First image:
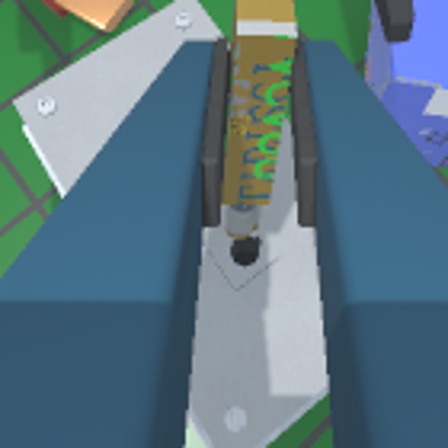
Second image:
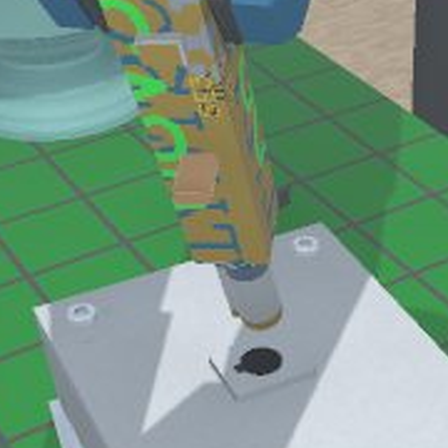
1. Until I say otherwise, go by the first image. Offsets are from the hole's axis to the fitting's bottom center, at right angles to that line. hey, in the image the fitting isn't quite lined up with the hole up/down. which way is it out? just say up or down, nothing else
up
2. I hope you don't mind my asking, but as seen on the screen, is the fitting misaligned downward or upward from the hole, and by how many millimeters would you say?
Upward, 2 mm
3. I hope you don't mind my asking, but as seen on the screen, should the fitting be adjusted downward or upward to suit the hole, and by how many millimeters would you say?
Downward, 2 mm
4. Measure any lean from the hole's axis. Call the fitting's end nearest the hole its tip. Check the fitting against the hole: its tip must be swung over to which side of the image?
Right
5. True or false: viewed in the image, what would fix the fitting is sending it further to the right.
True
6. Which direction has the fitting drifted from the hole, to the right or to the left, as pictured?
It has drifted to the left.
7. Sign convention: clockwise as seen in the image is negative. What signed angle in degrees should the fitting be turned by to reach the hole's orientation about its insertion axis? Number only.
34.0
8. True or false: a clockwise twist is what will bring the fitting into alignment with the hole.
False
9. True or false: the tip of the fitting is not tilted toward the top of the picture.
True
